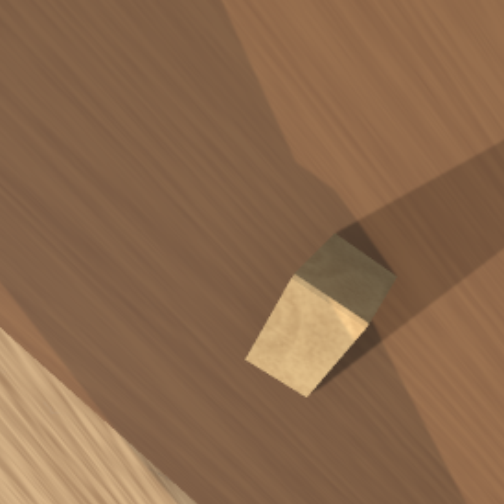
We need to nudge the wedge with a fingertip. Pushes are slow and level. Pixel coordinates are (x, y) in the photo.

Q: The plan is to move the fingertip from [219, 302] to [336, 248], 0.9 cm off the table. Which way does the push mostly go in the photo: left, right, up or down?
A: right

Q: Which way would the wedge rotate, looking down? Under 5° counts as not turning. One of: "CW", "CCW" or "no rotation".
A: CW
